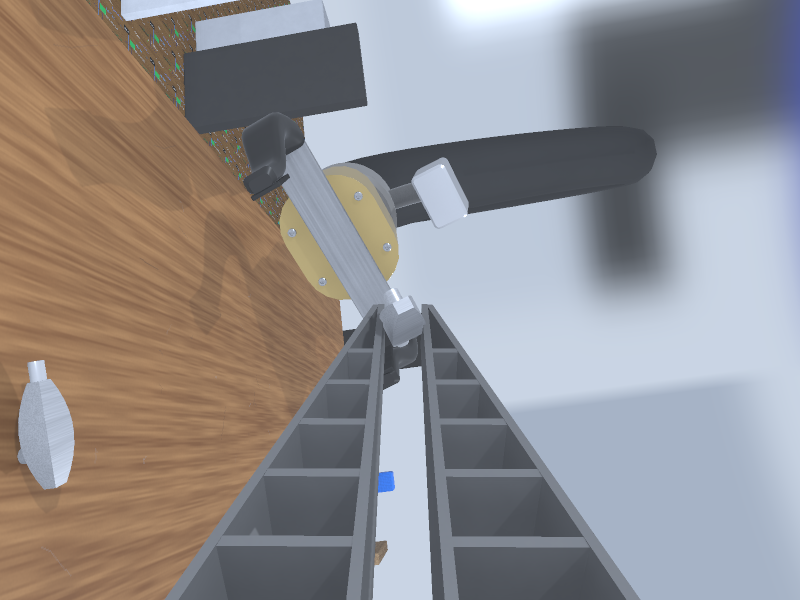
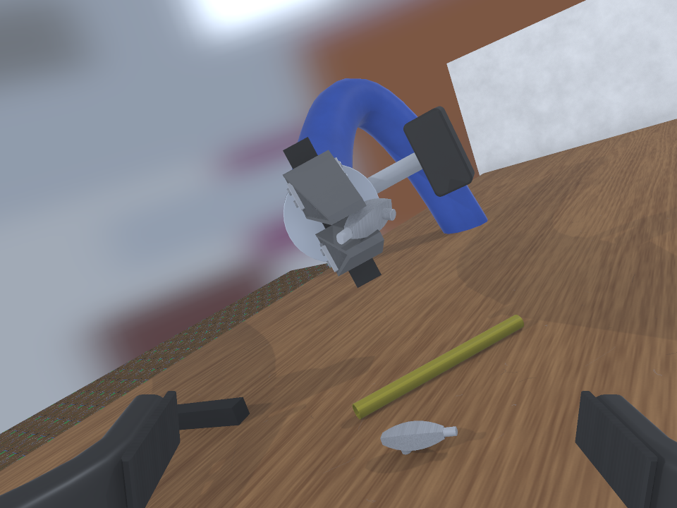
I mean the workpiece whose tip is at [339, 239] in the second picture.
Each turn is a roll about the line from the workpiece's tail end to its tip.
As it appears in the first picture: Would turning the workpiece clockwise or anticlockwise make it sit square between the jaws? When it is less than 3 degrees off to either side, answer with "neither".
Clockwise
